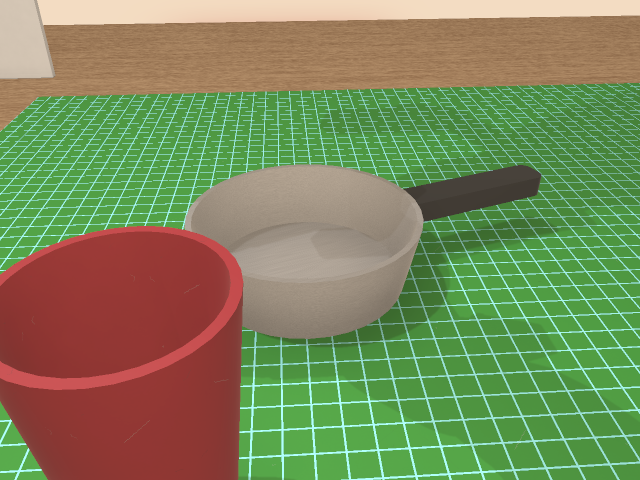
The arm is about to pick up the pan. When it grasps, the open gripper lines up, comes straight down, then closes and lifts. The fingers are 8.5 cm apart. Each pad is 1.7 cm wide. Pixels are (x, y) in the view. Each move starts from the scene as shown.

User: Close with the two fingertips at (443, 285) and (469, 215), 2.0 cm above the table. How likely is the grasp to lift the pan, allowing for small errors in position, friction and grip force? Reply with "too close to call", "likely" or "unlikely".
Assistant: unlikely

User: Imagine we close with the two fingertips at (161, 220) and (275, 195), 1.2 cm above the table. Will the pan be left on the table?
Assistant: Yes.
